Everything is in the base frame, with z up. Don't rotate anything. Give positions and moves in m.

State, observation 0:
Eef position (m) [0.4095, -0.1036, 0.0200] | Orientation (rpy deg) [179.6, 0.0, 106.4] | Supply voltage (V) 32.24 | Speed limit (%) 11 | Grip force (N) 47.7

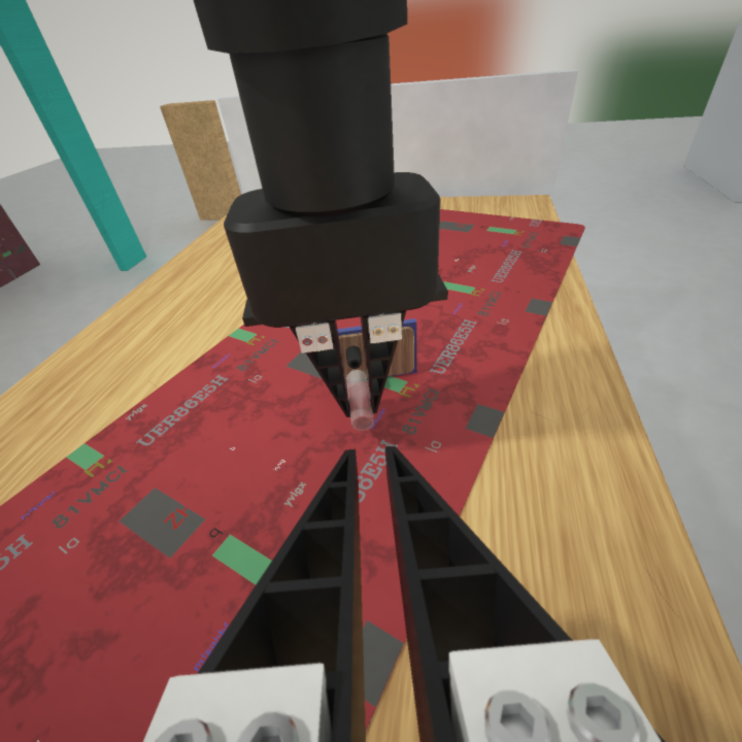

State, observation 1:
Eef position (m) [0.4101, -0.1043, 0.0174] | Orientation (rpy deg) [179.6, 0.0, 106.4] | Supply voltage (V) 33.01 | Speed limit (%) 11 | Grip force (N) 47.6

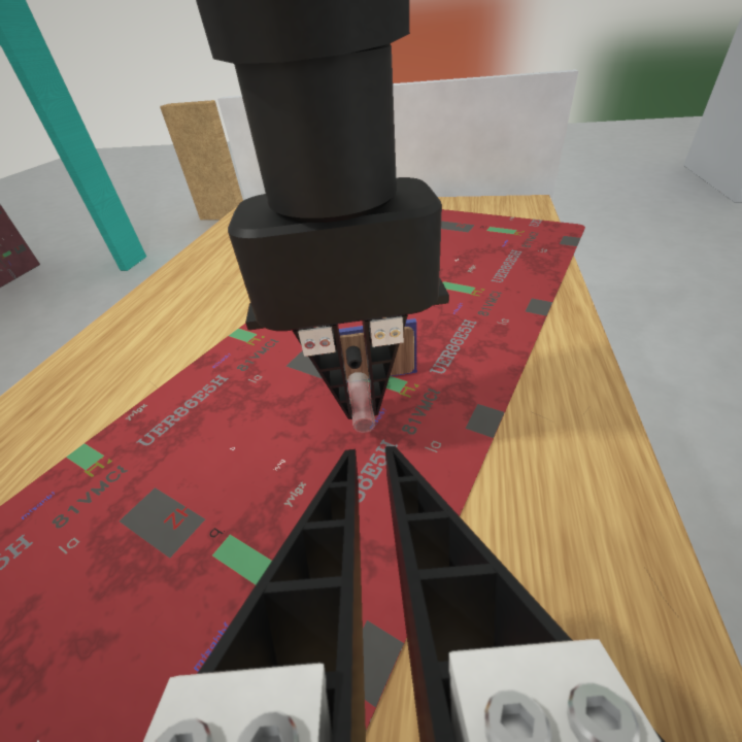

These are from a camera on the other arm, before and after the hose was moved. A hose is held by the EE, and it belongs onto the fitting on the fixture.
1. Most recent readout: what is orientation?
[179.6, 0.0, 106.4]
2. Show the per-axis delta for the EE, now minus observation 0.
[0.0006, -0.0007, -0.0026]
